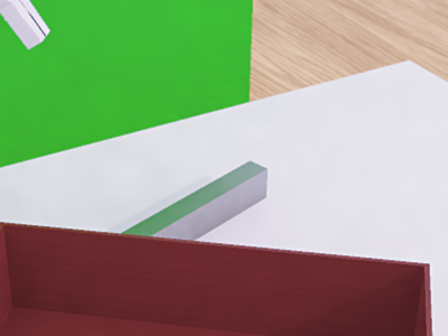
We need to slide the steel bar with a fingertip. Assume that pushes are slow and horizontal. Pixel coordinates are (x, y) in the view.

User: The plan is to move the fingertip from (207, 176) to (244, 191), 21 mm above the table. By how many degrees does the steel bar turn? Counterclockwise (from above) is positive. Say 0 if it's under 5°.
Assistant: -20
